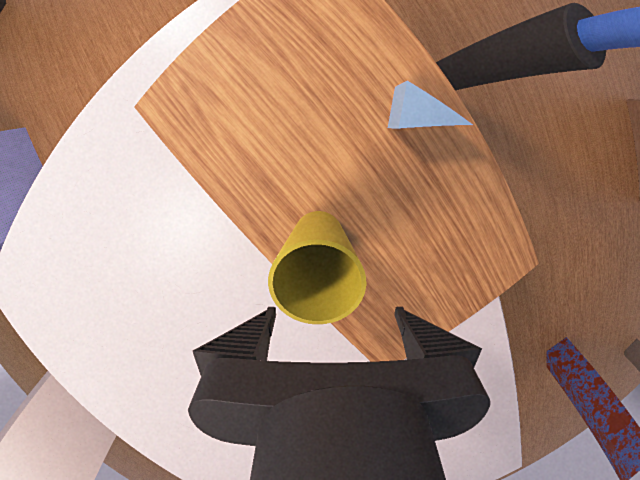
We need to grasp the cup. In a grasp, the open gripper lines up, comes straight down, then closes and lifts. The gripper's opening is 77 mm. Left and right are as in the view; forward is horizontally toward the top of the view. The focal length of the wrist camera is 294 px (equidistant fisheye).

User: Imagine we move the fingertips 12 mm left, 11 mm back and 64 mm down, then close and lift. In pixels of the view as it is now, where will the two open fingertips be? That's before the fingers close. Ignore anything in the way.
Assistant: (273, 278) and (363, 279)

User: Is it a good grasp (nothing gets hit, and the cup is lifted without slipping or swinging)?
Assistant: Yes.
